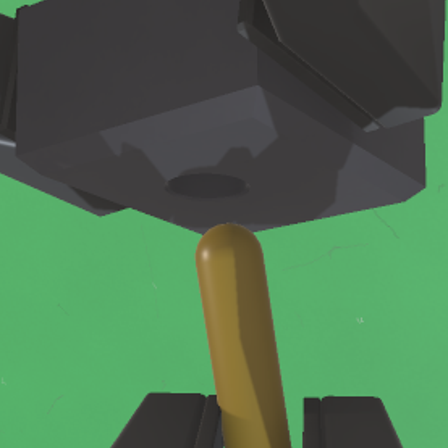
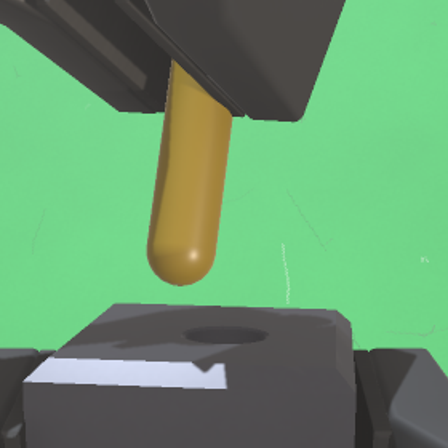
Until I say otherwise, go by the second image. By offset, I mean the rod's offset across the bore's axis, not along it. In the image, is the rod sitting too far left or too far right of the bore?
Left
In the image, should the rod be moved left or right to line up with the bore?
Right
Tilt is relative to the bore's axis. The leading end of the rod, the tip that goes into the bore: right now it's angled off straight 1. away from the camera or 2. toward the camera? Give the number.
2
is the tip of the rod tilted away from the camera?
no
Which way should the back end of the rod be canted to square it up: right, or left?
It should be canted left.
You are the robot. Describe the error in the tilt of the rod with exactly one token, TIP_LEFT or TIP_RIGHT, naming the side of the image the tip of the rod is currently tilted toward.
TIP_LEFT
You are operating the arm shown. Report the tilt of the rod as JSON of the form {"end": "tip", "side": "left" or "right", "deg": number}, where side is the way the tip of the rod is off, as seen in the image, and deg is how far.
{"end": "tip", "side": "left", "deg": 7}
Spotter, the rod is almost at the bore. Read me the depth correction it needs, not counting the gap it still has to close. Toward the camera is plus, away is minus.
-3 mm
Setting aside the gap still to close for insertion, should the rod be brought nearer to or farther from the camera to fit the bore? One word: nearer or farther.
farther
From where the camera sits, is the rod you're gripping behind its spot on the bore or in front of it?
In front
